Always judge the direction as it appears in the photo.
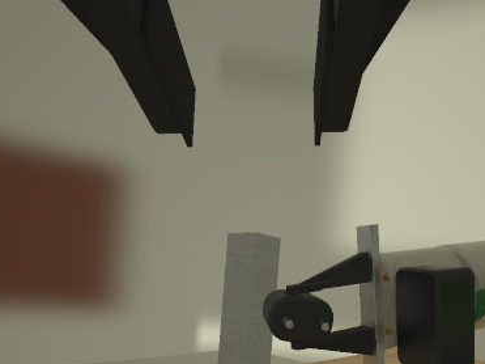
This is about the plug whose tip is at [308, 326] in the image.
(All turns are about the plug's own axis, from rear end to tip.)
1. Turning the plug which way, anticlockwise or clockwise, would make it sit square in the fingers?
Anticlockwise
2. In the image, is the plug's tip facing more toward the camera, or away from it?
Toward
